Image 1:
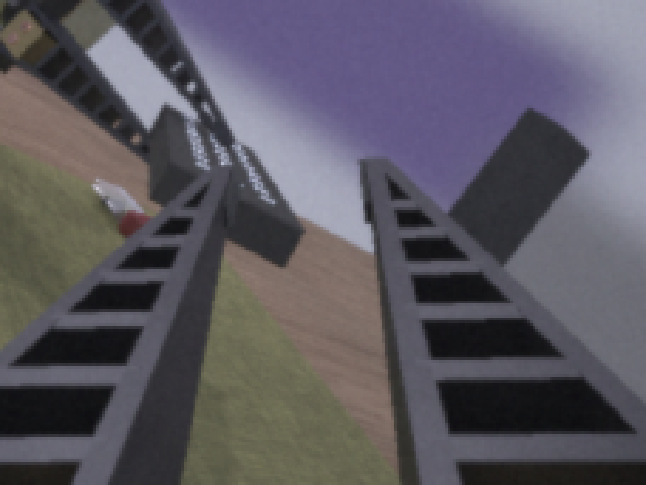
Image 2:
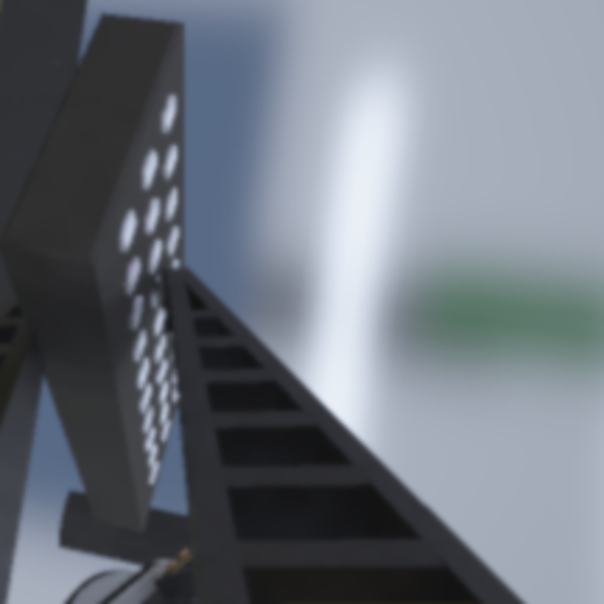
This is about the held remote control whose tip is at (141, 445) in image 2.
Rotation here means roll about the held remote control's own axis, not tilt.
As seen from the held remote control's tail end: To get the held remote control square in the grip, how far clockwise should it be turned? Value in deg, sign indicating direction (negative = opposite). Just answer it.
-18
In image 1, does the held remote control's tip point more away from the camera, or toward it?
toward
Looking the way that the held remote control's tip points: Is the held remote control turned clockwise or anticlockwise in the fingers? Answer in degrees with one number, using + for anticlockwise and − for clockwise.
-18
